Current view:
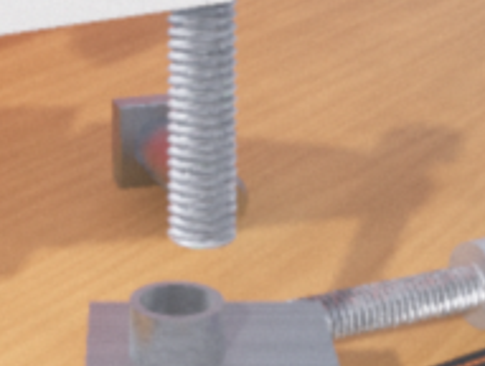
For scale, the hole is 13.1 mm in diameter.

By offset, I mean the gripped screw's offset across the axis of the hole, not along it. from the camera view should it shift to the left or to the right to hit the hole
to the left
